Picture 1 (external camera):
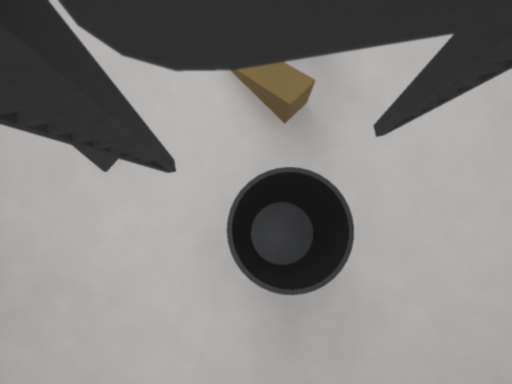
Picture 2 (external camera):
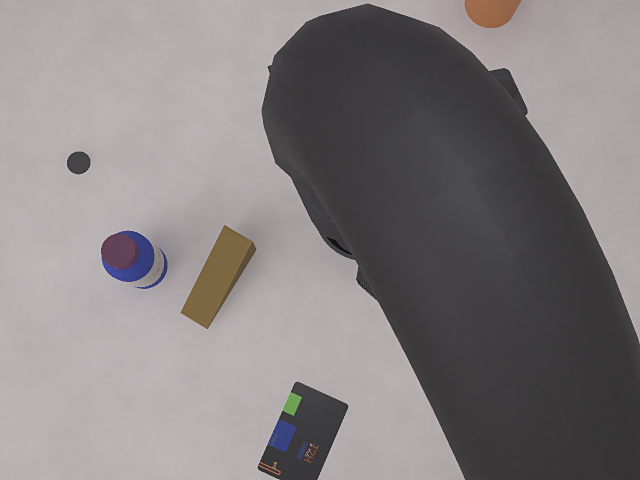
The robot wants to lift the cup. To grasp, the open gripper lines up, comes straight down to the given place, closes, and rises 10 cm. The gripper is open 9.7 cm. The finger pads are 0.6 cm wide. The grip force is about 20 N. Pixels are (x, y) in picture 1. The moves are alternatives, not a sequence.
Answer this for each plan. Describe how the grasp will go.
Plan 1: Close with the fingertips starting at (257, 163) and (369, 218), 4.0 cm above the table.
A finger catches its edge, and pushes it aside.
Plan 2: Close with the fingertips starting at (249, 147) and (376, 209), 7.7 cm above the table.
The fingers miss it, and close on air.
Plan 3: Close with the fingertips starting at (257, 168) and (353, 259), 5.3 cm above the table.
It's held firmly, and lifts cleanly.
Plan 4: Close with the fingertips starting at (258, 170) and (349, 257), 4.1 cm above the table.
It's held firmly, and lifts cleanly.
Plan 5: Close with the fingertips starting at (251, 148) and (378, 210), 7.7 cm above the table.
The fingers miss it, and close on air.
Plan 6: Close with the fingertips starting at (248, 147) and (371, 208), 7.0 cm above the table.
It slips out as the fingers close.
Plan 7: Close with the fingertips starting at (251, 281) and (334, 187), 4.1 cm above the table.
It's held firmly, and lifts cleanly.
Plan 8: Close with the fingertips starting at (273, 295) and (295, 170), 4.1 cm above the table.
It's held firmly, and lifts cleanly.
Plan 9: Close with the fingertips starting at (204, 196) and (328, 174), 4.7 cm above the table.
It slips out as the fingers close.
